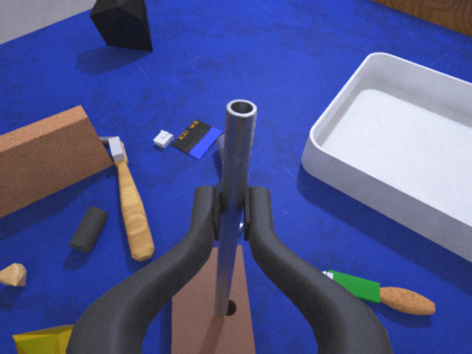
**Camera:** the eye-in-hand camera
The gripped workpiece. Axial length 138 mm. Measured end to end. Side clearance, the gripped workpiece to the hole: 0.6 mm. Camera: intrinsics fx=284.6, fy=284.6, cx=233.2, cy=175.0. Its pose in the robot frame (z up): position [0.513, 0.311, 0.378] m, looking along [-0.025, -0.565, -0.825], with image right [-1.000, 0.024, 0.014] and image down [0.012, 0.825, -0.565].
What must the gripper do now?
Swing the gripped workpiece's top 3° left and 10° down in the image, pivoting on its bottom. Move the gripped workpiece 4.8 mm right and 1.7 mm up in the image. Then guide it straight in.

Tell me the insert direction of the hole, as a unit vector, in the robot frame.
[0.00, 0.00, -1.00]

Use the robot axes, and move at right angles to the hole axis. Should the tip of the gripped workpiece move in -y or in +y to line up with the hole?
-y

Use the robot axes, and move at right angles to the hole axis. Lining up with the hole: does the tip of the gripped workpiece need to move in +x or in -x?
-x

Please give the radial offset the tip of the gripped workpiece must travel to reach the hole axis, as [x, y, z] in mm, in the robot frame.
[-4.9, -1.6, 0.0]

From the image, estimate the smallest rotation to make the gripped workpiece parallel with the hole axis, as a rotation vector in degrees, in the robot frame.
[-10, 3, 0]

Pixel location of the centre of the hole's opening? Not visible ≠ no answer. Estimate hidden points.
(229, 307)

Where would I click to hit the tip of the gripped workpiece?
(220, 309)

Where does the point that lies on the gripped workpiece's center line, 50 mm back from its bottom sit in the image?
(224, 270)

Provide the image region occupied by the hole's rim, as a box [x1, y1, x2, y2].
[221, 299, 236, 316]

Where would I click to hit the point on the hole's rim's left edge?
(221, 307)

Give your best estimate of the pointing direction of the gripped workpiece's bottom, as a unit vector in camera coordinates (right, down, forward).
[-0.07, 0.70, 0.71]

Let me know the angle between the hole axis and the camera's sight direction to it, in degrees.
9°

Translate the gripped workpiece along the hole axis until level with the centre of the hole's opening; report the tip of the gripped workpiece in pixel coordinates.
(221, 310)

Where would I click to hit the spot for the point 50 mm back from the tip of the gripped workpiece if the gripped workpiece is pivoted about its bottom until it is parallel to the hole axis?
(218, 289)
